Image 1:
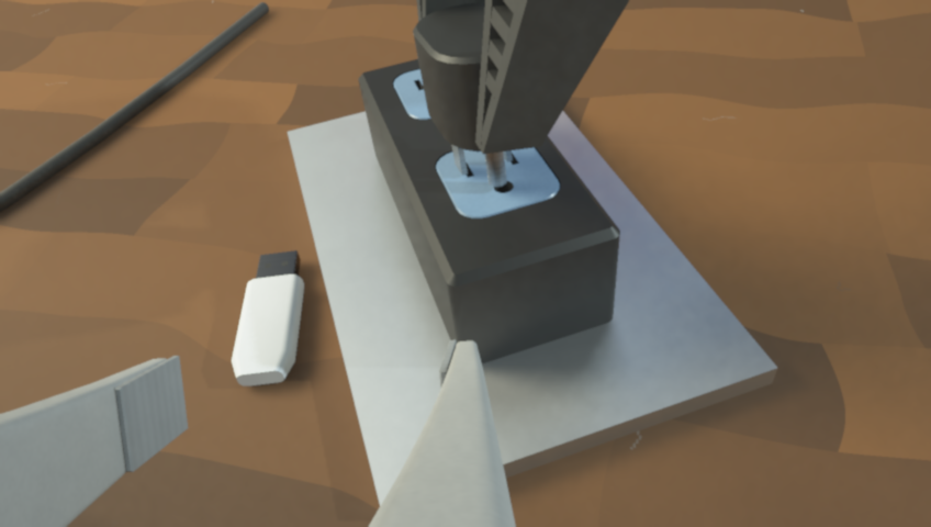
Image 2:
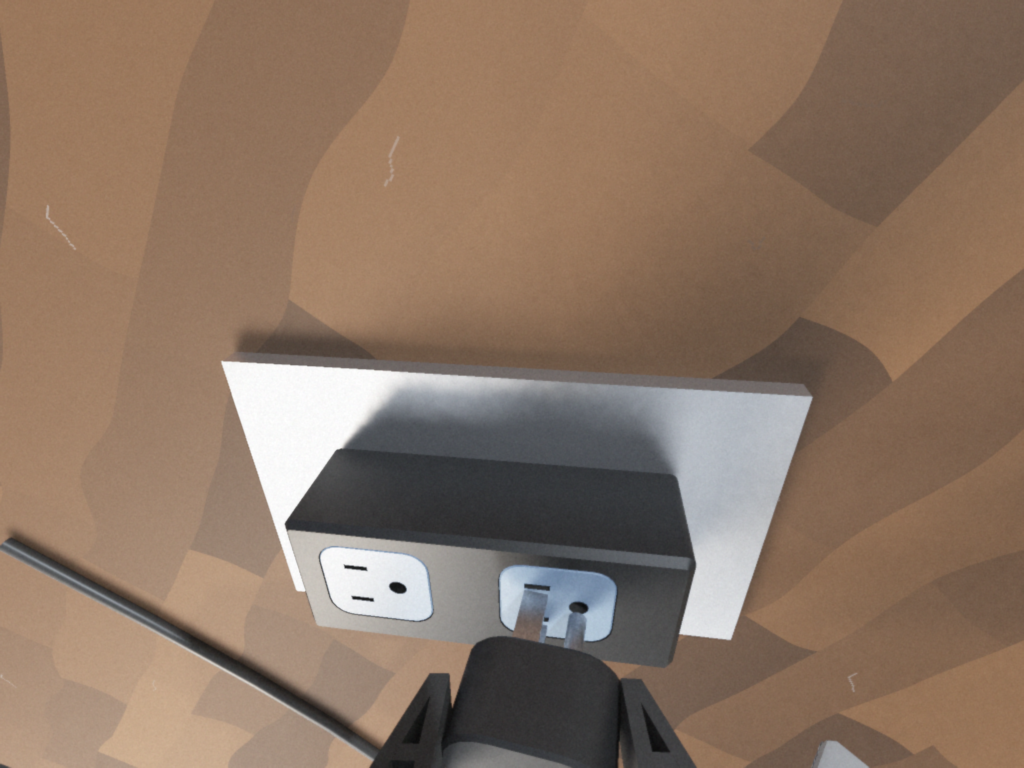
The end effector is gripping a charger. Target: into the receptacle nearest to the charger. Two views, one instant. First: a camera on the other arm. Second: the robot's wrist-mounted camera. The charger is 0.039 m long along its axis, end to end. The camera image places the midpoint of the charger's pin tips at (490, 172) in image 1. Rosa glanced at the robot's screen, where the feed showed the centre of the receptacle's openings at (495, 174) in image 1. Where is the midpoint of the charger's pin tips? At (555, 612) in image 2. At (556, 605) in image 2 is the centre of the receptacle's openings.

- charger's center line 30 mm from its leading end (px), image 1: (475, 64)
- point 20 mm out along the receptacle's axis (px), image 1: (490, 108)
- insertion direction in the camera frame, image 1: [0.10, 0.71, 0.69]
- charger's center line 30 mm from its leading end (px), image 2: (532, 734)
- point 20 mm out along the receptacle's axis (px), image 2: (551, 681)
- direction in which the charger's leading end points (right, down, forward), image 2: [0.23, -0.50, 0.84]
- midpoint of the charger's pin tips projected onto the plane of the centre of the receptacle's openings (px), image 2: (555, 609)
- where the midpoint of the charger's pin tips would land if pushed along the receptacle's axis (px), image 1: (490, 175)

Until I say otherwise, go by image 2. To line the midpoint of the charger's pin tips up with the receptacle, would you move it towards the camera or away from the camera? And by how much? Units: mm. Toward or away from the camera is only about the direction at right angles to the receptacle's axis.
towards, 1.5 mm

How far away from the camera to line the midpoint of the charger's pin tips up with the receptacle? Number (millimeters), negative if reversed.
-1.5

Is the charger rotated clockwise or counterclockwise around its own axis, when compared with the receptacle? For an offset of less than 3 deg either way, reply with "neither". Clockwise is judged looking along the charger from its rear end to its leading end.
neither
